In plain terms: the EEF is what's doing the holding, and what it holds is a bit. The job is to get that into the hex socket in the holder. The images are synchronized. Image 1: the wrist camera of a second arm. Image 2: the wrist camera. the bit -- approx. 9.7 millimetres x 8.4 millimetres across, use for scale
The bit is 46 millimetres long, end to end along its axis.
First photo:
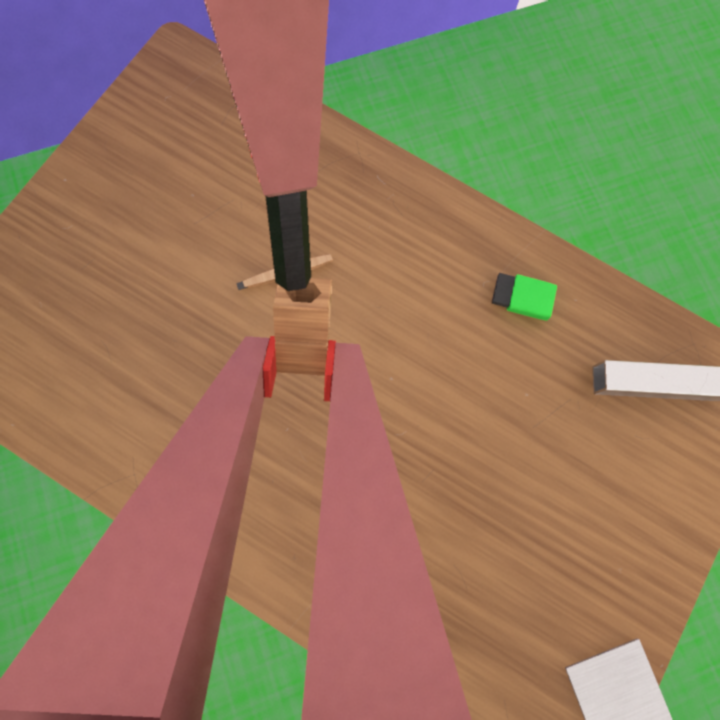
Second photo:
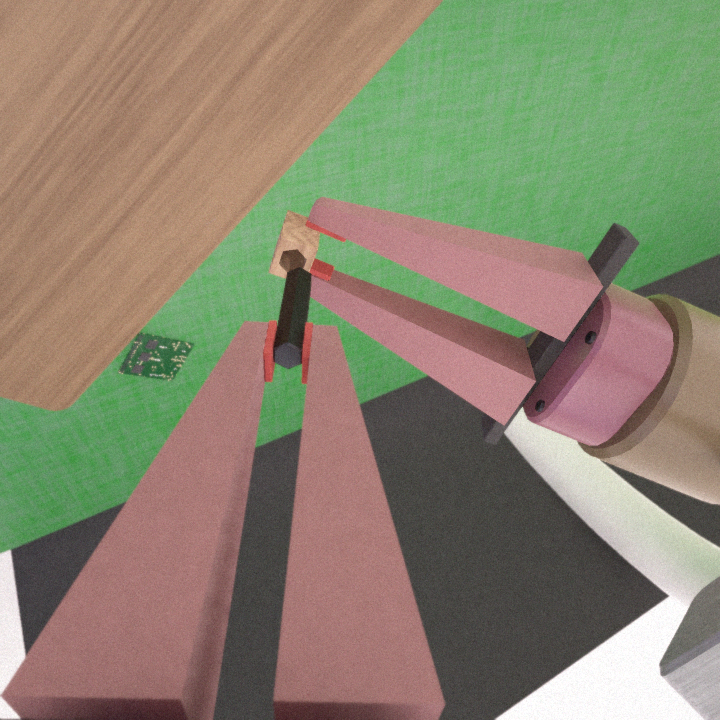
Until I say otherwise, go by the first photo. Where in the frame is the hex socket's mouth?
(303, 292)

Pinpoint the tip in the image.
(293, 281)

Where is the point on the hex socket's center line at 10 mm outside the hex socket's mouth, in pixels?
(303, 262)

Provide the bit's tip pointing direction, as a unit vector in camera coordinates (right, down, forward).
[-0.02, 0.68, 0.73]

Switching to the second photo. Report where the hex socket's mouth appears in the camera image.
(292, 261)

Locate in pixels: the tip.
(299, 278)

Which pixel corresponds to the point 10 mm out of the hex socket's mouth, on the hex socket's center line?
(290, 274)

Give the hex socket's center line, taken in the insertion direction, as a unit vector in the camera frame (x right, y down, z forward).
[-0.01, -0.56, 0.83]

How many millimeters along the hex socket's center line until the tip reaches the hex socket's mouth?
6.4 mm

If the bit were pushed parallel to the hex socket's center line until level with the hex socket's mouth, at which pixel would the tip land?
(300, 270)

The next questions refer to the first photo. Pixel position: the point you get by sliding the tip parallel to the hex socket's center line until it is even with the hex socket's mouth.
(294, 300)

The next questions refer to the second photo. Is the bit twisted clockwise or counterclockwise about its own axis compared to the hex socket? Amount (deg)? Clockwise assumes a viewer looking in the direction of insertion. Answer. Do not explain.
Counterclockwise, 18 deg

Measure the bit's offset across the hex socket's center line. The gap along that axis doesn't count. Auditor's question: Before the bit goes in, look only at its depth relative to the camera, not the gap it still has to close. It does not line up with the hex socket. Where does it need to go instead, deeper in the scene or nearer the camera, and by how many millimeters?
Nearer the camera, 2.7 mm

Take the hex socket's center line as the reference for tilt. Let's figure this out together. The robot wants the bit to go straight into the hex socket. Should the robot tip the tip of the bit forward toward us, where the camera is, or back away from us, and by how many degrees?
Back away from us, 3 degrees.

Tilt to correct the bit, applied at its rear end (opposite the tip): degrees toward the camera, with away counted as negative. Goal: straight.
3°

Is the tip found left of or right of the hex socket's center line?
Right

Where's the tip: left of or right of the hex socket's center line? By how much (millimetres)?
Right, 3.4 mm

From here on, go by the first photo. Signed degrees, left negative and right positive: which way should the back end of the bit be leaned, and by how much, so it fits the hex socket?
+3°

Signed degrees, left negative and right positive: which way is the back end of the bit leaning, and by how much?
-3°
